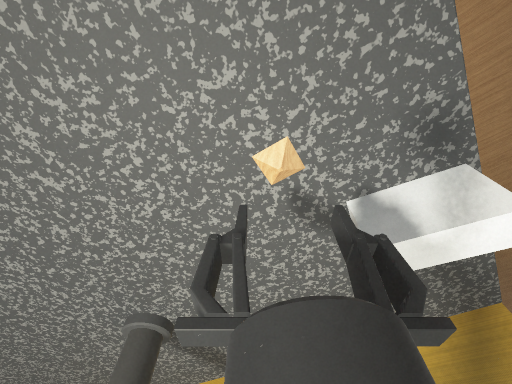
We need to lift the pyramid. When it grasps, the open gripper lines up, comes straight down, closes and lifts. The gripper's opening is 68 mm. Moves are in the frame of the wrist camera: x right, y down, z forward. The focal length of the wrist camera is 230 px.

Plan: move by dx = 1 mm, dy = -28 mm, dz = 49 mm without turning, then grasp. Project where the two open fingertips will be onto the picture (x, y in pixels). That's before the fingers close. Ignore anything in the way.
(250, 182) and (317, 182)

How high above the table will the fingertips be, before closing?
21 mm

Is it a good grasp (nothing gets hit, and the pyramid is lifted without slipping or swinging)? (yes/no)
no

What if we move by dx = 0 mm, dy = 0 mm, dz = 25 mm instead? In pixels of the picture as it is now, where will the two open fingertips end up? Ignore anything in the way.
(248, 212) and (323, 212)

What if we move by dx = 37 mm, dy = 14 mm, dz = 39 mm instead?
(286, 225) and (356, 225)

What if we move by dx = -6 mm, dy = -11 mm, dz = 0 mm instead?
(239, 201) and (324, 201)

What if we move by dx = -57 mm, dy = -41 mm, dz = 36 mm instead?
(189, 167) and (260, 168)
